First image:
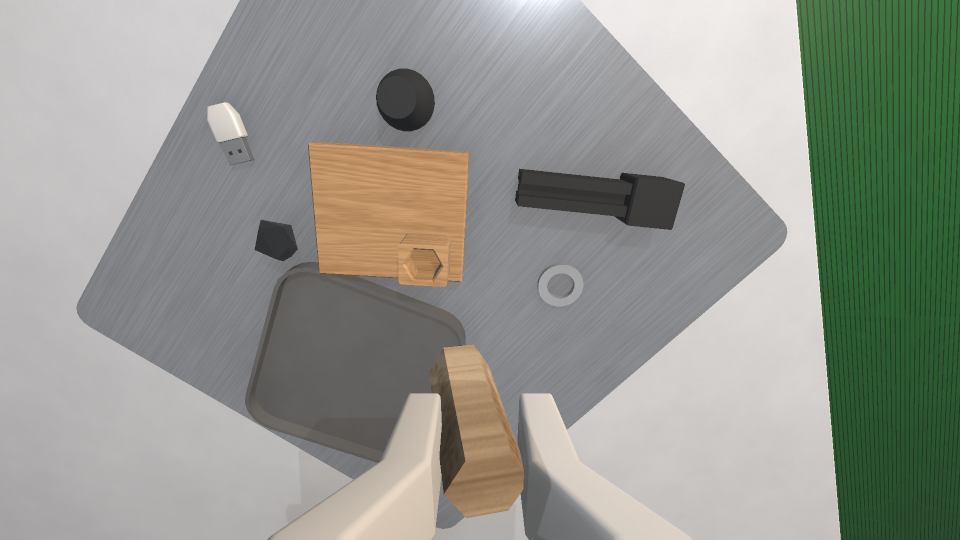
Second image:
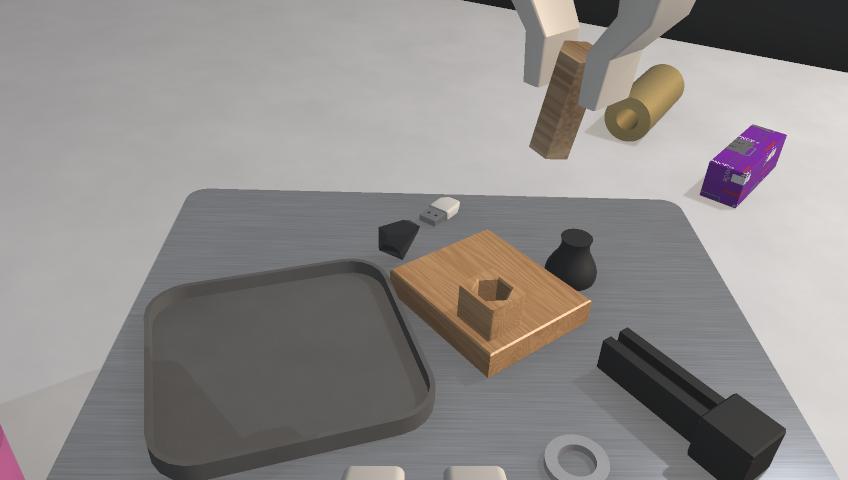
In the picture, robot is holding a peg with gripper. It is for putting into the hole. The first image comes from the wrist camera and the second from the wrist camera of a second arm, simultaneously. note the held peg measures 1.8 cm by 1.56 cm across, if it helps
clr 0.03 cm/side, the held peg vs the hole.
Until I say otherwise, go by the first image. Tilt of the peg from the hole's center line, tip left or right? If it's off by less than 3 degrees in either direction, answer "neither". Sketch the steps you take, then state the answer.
Tip at (459, 368)
30 mm back along its center line: (477, 443)
If it were straight, that would be at (452, 445)
The difference has a component of 23.8 px right
At about 4.31 px/mm, that's 23.8 / 4.31 = 5.5 mm
Its tail end leans asin(5.5 / 30) = 11° that way, so its tip points left
Answer: Left
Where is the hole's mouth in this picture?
(423, 265)
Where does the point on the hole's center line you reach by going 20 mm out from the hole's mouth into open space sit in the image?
(417, 280)
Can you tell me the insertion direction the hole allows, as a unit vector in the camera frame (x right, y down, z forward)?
[0.00, -0.35, 0.94]
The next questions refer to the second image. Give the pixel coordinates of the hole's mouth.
(492, 288)
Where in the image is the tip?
(550, 147)
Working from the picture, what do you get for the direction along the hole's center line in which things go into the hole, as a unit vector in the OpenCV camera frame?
[-0.04, 0.82, 0.57]
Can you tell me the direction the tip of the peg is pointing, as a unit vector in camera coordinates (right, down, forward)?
[-0.16, 0.72, 0.67]
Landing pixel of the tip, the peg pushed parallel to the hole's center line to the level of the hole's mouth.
(524, 314)
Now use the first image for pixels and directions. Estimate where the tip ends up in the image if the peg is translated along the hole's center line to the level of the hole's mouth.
(467, 269)
